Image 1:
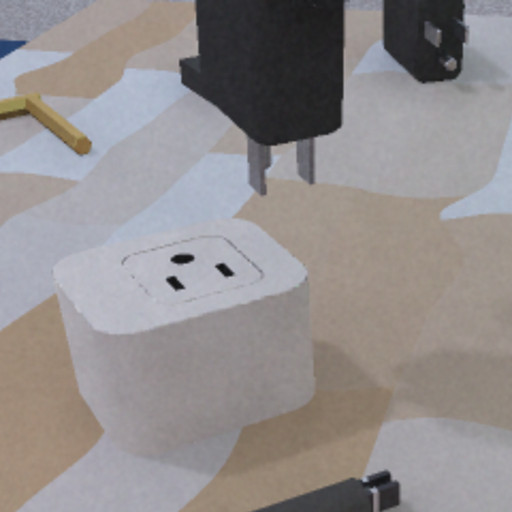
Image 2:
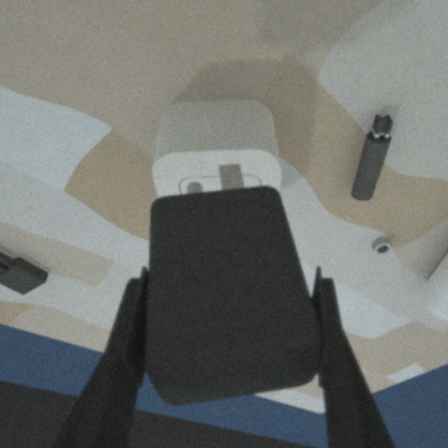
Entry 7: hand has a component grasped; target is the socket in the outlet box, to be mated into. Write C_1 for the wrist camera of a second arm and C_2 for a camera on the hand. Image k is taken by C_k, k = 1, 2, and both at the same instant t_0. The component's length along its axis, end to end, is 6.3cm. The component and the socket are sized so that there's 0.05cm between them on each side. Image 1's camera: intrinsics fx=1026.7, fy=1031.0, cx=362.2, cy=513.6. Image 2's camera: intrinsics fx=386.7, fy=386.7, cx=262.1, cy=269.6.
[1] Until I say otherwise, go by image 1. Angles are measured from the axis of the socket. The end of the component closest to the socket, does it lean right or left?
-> It leans left.
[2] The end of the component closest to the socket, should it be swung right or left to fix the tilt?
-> It should be swung right.
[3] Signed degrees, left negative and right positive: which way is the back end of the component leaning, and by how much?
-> +2°
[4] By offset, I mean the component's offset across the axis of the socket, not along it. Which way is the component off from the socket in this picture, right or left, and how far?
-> Right, 21.5 mm
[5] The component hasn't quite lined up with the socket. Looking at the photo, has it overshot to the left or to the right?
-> It has overshot to the right.
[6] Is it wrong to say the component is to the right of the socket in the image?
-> No
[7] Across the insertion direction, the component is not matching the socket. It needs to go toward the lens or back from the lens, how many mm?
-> Toward the lens, 9.4 mm.
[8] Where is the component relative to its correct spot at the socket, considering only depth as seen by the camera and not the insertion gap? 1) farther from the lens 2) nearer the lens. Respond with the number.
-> 1
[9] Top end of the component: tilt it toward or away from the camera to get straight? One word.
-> away
